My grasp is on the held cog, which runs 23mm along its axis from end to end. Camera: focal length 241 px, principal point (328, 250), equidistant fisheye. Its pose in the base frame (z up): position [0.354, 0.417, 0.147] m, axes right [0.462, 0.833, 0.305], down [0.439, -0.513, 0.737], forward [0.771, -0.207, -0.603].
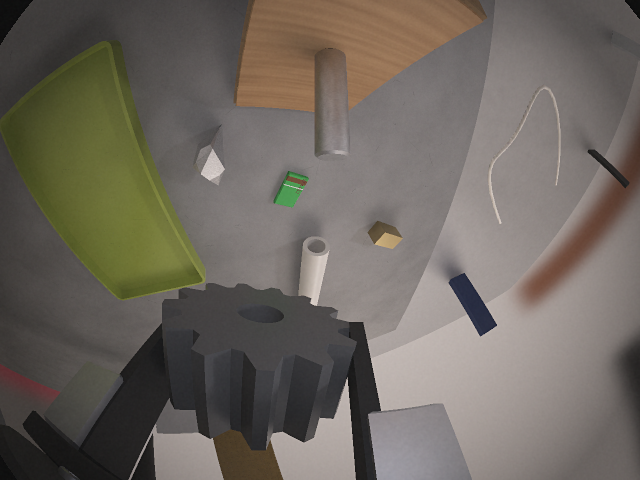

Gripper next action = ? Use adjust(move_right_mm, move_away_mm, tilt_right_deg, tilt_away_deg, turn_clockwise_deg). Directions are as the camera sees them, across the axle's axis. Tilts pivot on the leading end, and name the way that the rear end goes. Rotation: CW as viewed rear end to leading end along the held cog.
adjust(22.1, 21.5, 12, 1, 0)

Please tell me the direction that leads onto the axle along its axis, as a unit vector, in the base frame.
[-0.54, 0.52, -0.66]

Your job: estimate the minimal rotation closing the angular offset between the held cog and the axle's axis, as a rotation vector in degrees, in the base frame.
[-7, 4, 9]

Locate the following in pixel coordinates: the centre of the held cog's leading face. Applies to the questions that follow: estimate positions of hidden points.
(260, 312)

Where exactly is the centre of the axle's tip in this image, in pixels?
(332, 157)

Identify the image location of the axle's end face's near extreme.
(334, 153)

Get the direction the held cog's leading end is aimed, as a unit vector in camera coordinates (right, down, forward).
[0.19, -0.98, -0.08]

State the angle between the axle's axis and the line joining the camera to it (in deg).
75

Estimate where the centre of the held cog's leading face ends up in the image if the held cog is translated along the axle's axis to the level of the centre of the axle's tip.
(254, 137)

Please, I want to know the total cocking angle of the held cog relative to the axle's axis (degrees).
12

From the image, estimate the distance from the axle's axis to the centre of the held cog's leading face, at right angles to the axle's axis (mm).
30.8
